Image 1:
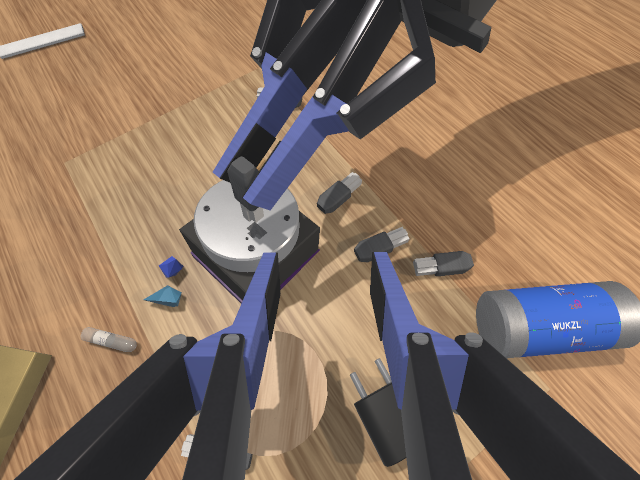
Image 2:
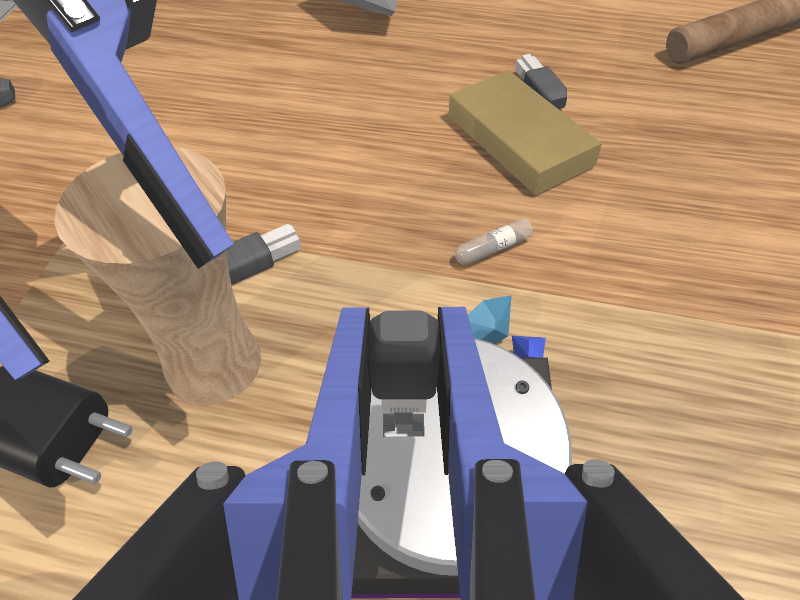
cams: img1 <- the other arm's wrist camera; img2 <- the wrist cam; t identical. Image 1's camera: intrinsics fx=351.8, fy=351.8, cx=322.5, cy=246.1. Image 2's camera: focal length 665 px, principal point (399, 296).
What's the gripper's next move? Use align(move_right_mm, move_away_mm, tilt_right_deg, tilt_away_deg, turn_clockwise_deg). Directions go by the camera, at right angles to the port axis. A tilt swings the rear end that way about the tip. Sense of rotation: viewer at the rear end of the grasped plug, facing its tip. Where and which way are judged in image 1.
align(0.0, -0.2, 0, 0, 0)
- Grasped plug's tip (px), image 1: (253, 214)
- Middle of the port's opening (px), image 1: (256, 230)
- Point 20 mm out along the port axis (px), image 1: (253, 212)
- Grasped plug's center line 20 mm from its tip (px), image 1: (248, 193)
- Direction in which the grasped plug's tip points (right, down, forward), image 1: [-0.05, 0.49, 0.87]
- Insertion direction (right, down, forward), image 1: [-0.05, 0.48, 0.88]
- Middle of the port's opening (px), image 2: (403, 424)
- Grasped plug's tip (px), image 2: (404, 401)
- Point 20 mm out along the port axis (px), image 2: (403, 398)
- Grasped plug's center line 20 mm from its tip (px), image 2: (404, 370)
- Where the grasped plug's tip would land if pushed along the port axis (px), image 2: (404, 425)
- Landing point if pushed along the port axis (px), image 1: (256, 230)
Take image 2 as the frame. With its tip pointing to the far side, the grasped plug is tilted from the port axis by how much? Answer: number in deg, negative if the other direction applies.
0
